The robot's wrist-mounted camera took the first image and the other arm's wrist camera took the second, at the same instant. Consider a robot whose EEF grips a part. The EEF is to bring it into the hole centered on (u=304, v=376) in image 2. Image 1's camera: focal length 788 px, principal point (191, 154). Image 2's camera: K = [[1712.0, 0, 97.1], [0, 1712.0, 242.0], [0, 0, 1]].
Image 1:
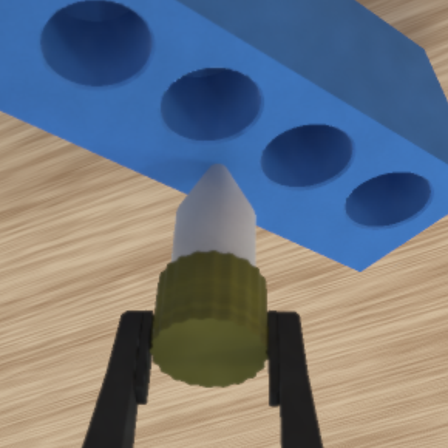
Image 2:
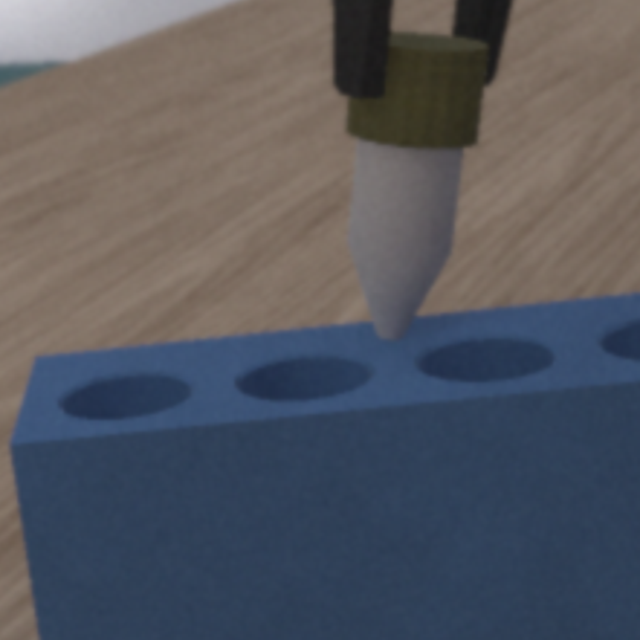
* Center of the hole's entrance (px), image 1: (307, 158)
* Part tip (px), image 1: (217, 170)
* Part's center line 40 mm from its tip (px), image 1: (209, 342)
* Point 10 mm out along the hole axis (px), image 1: (317, 198)
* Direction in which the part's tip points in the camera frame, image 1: [0.06, -0.65, 0.75]
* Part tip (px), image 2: (390, 335)
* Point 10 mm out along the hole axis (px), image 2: (296, 306)
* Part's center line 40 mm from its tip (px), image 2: (419, 57)
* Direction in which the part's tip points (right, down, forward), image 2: [-0.06, 0.97, 0.25]
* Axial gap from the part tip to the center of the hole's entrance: 0.5 mm
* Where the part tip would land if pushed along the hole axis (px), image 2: (390, 339)
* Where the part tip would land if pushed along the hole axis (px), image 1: (217, 168)
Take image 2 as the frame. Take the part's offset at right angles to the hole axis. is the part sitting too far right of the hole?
yes
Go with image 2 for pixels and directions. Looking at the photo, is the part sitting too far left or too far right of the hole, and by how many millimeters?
Too far right, 12.3 mm
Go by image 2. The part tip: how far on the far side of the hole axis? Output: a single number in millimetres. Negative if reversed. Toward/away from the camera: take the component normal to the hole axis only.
12.5
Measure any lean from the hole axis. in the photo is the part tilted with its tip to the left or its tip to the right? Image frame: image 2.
left
